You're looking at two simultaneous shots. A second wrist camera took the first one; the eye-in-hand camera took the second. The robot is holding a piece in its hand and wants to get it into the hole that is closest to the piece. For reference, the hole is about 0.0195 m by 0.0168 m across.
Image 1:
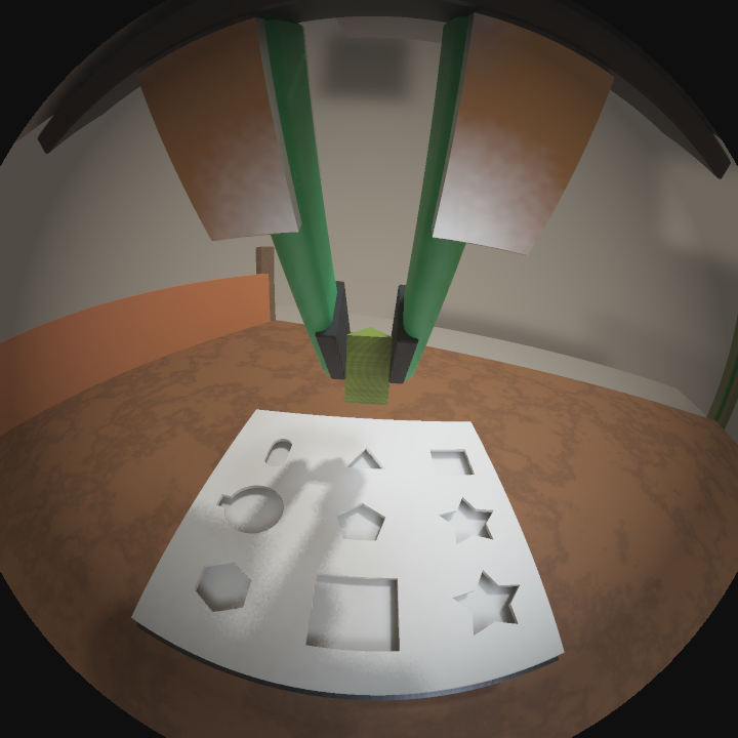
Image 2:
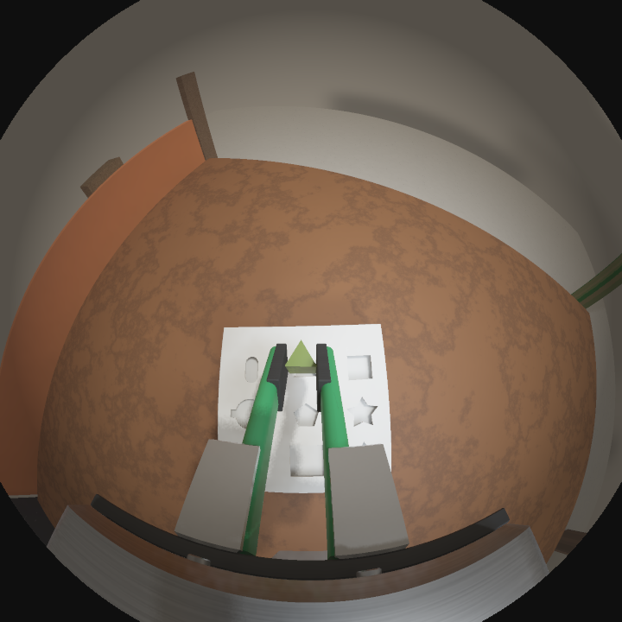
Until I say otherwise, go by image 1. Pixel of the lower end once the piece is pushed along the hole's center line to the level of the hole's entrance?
(363,464)
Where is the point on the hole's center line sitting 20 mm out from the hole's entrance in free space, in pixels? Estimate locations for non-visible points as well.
(366,431)
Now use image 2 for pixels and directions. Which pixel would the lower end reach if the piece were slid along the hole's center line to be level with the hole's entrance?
(304,374)
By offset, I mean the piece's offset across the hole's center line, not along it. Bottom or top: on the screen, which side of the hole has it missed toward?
bottom
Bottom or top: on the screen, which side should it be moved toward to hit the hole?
top
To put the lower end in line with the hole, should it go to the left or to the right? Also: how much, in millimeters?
right, 0.4 mm
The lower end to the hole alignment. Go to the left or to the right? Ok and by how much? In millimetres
right, 0.4 mm
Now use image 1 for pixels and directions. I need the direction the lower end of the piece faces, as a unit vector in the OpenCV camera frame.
[-0.05, 0.92, 0.39]
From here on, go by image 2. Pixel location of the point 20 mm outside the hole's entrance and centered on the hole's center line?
(304,365)
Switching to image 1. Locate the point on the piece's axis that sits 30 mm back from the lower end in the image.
(370,333)
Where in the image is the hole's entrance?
(364,459)
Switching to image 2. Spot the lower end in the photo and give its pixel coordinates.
(303,366)
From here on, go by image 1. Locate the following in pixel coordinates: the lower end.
(366,397)
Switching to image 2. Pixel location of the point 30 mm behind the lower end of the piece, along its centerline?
(300,357)
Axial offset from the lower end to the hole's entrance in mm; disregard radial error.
41.9 mm
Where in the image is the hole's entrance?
(305,369)
